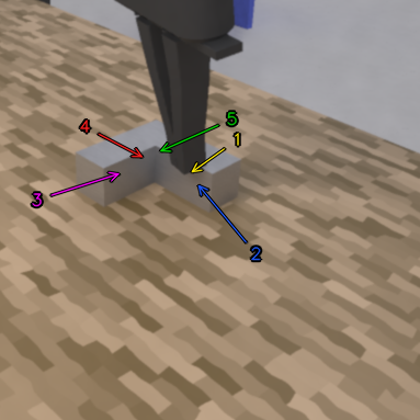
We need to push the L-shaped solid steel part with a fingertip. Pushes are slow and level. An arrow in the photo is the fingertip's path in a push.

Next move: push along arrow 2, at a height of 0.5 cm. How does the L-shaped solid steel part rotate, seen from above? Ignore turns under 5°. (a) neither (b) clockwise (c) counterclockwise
c
